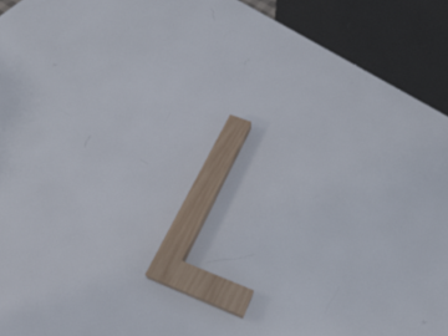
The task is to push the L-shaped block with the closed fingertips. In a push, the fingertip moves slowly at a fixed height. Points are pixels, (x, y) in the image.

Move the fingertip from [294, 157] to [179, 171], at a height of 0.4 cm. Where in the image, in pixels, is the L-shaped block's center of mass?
[205, 219]

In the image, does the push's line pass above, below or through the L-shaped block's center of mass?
Above it

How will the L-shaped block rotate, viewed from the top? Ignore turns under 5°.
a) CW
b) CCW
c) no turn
b
